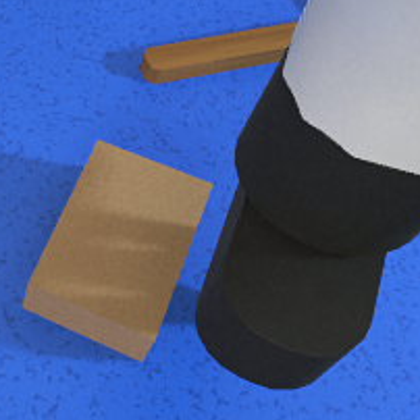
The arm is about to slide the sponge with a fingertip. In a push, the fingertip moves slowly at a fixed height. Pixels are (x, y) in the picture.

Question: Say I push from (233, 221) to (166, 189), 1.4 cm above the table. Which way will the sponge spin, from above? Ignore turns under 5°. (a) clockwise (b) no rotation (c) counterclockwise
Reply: c
